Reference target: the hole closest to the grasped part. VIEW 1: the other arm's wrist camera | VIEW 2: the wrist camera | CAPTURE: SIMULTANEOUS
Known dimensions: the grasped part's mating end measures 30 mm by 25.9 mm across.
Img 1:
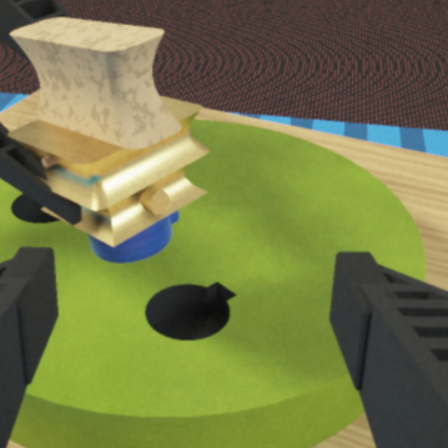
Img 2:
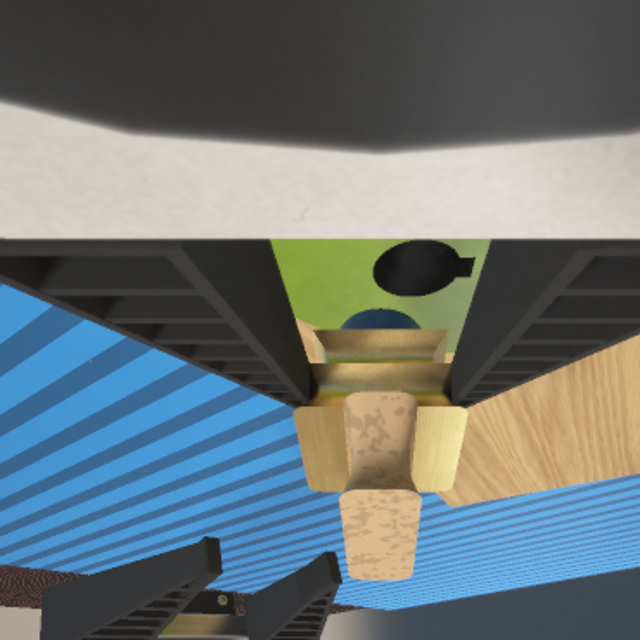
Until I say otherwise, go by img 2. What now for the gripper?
Tilt the grasped part's rear end 3 degrees to the right and 10 degrees further from the camera, pivoting on its tip. Shift the grasped part 13.5 mm to the right and 10.9 mm further from the camera. Then push it straight in.
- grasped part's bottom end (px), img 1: [132, 241]
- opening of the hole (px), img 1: [187, 310]
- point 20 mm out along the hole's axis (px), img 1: [187, 264]
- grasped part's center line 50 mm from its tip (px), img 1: [94, 86]
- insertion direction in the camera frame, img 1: [0.00, 0.80, 0.60]
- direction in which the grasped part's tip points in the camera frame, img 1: [0.17, 0.83, 0.54]
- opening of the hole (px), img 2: [416, 270]
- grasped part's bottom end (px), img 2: [380, 337]
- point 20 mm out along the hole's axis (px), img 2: [423, 320]
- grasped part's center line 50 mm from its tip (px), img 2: [380, 487]
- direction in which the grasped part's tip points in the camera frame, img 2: [0.00, -0.84, 0.54]
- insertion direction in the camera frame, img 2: [-0.08, -0.91, 0.40]
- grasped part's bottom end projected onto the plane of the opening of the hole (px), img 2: [373, 253]
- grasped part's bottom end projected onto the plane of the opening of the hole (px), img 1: [137, 316]
